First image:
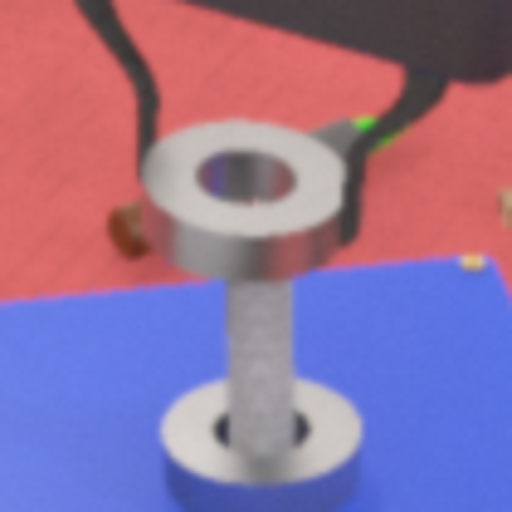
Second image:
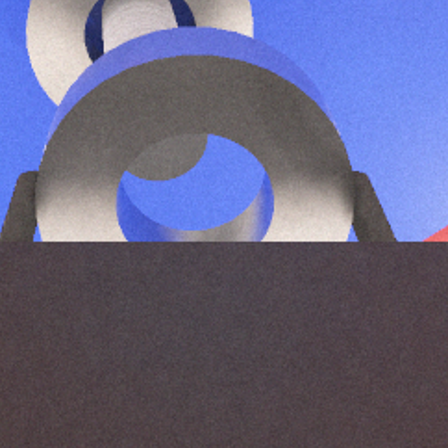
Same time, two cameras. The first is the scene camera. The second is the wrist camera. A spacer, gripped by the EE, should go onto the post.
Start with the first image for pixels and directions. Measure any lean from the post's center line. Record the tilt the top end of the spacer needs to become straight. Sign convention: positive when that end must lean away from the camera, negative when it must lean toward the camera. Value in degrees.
4°
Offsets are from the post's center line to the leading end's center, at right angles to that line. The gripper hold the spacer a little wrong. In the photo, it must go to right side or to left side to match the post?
Right side
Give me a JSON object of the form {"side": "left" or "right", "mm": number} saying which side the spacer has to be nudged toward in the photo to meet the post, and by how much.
{"side": "right", "mm": 2.4}
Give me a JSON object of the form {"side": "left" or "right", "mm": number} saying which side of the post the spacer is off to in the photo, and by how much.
{"side": "left", "mm": 2.4}
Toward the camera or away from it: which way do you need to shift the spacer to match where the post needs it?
Toward
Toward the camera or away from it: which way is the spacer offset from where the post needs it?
Away
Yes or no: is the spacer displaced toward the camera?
No
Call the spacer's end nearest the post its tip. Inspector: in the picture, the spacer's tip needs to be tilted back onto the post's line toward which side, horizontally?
Right
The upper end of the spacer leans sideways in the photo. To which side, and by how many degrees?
Right, 4°
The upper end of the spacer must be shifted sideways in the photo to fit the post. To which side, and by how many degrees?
Left, 4°
